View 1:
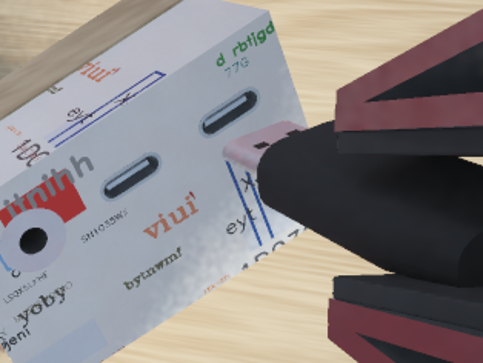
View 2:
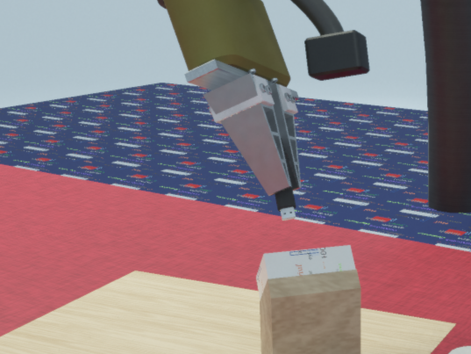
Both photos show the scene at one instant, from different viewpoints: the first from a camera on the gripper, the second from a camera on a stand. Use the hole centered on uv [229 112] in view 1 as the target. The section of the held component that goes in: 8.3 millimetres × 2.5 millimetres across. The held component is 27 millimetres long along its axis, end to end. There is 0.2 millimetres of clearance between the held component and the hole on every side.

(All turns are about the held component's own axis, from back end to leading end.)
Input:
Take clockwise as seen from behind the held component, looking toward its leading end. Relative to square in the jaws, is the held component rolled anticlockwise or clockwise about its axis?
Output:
Anticlockwise
